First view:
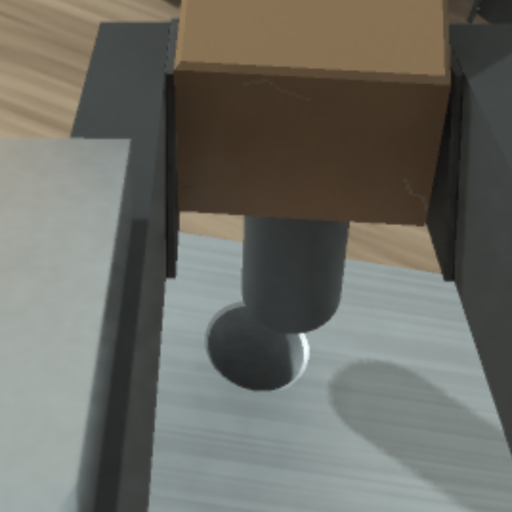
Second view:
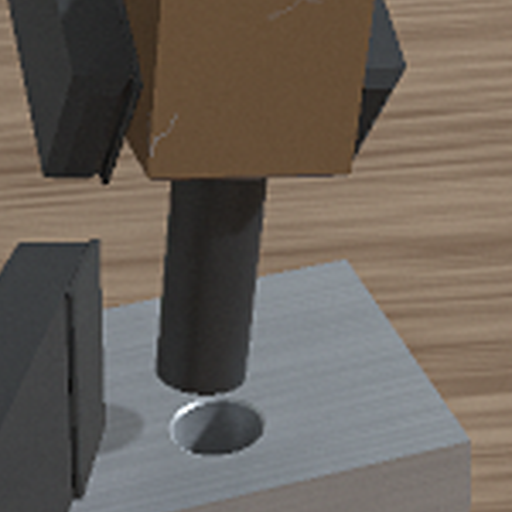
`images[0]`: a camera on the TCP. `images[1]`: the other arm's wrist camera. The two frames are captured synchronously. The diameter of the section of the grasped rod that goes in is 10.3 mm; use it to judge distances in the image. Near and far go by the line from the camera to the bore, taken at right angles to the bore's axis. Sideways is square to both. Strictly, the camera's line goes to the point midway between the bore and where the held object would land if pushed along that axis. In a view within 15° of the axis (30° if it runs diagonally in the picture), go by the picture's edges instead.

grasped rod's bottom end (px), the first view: (291, 290)
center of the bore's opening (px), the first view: (256, 345)
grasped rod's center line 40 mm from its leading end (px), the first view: (310, 38)
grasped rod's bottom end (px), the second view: (200, 371)
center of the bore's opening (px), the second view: (217, 425)
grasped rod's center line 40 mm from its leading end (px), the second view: (233, 31)
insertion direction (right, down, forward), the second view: [0.06, 0.86, 0.51]
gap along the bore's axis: 9.0 mm
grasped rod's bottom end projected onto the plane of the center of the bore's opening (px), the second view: (206, 435)
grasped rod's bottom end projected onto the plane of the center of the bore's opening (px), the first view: (272, 336)
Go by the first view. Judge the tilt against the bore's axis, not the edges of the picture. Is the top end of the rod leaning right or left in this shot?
Left.
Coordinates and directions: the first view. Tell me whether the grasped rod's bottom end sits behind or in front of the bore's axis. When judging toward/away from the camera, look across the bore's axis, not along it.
behind
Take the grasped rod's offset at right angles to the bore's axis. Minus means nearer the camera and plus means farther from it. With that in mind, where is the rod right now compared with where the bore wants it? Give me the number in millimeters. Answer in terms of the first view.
+1.9 mm
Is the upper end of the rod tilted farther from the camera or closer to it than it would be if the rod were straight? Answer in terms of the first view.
closer
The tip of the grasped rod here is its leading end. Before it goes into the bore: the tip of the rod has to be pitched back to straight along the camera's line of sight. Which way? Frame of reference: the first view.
Toward the lens
